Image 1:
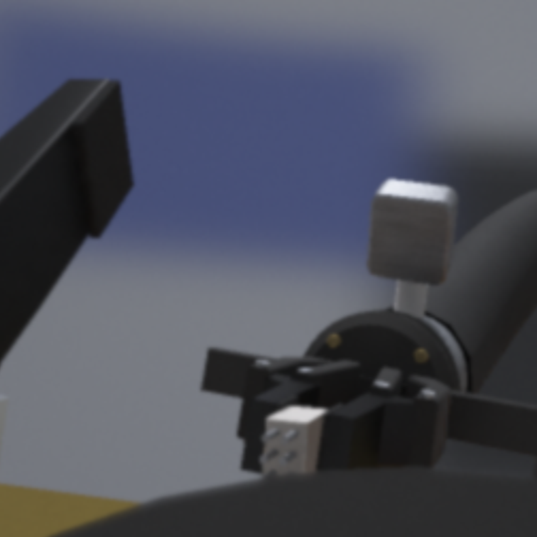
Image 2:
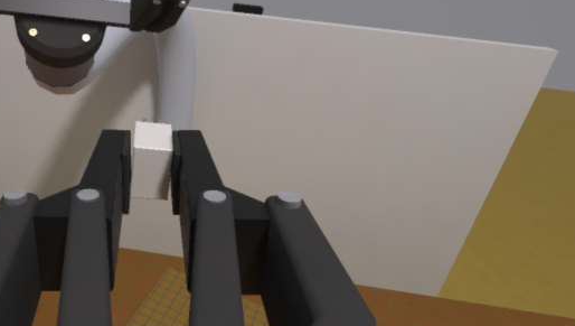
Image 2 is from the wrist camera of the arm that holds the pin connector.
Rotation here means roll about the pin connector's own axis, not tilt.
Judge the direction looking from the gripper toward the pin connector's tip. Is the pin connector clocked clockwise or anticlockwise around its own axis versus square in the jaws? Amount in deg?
Clockwise, 5.1 deg
